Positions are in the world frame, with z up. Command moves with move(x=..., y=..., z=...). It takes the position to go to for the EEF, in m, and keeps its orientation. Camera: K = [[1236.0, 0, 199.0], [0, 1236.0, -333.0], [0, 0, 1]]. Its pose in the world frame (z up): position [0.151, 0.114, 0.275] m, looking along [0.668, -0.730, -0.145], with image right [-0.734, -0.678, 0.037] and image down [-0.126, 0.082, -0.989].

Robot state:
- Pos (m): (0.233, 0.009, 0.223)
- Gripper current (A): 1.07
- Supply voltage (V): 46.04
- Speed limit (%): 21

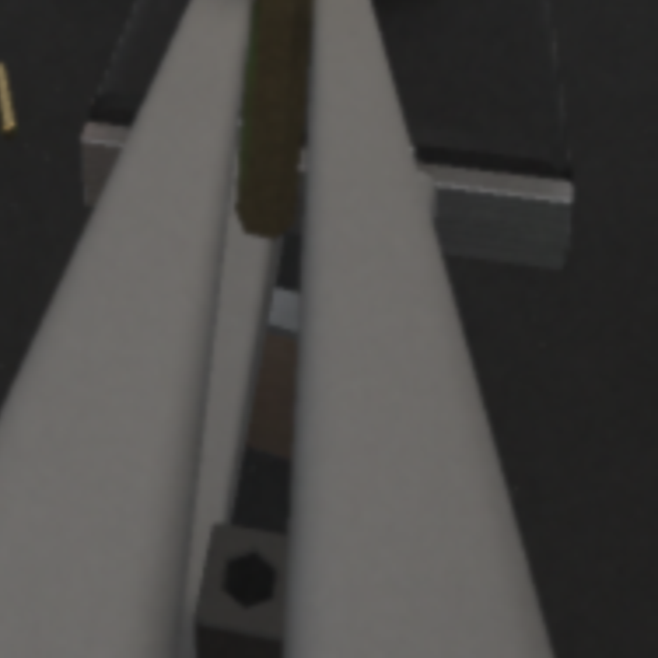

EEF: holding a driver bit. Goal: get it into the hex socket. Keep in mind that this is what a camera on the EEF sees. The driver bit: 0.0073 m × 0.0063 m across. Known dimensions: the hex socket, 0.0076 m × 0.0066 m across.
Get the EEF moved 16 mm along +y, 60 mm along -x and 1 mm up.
move(x=0.173, y=0.025, z=0.224)
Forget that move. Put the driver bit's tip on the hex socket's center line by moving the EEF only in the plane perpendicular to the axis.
move(x=0.234, y=0.010, z=0.223)
